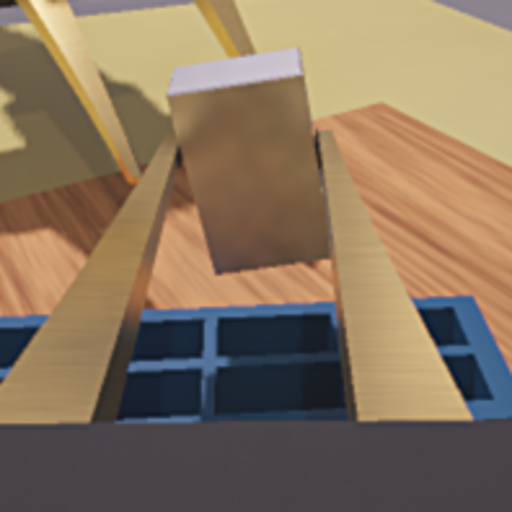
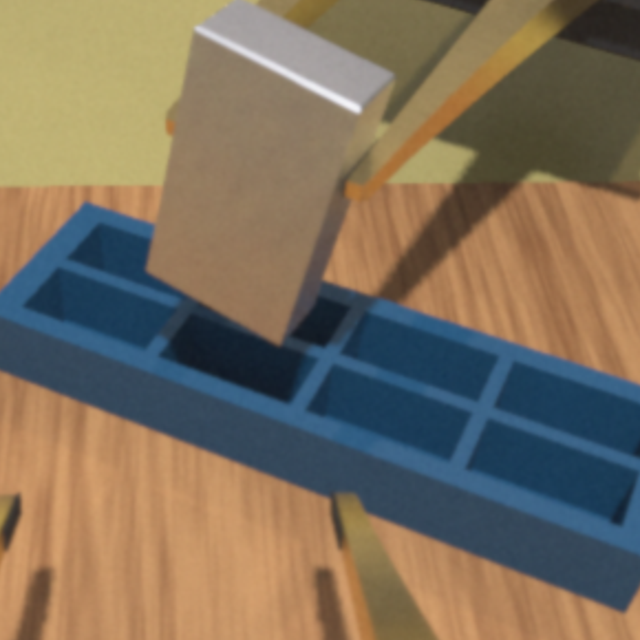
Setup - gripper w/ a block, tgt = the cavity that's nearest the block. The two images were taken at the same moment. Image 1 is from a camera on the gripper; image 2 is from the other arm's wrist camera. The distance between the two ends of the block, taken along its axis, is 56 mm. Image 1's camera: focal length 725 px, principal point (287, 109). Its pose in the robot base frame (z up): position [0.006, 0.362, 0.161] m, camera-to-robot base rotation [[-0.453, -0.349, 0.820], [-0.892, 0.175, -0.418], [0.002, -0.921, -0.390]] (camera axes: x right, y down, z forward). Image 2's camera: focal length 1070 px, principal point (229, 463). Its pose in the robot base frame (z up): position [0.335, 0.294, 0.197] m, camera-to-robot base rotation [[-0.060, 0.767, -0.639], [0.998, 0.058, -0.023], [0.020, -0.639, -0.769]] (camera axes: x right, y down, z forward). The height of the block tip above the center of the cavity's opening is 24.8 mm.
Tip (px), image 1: (274, 250)
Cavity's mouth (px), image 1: (275, 334)
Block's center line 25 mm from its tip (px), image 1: (258, 176)
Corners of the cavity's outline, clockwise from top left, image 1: (216, 317), (330, 312), (338, 351), (215, 357)
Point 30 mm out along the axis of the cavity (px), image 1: (275, 245)
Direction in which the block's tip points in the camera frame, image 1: [0.16, 0.87, 0.46]
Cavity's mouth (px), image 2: (238, 357)
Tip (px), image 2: (230, 290)
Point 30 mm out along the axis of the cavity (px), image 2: (242, 256)
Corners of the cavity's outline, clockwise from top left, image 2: (190, 313), (319, 358), (290, 405), (157, 356)
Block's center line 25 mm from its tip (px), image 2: (256, 195)
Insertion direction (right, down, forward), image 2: [-0.02, 0.64, 0.77]
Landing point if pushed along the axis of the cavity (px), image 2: (227, 372)
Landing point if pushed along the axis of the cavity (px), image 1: (274, 321)

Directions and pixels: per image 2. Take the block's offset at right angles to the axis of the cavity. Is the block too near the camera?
Yes

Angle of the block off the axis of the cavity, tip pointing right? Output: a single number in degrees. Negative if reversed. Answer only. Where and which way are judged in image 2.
-11

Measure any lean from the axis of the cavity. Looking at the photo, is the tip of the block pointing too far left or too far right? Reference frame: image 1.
It's pointing too far right.

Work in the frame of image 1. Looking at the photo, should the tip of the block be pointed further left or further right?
It should be pointed further left.
